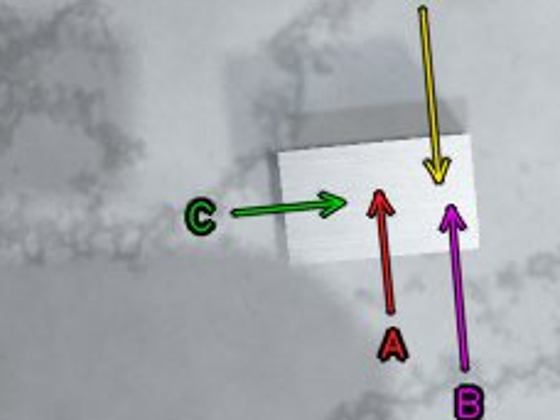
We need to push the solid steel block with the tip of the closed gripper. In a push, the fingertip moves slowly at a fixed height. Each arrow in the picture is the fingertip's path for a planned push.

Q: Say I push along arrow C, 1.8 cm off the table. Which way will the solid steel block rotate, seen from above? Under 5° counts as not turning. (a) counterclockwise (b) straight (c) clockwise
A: b
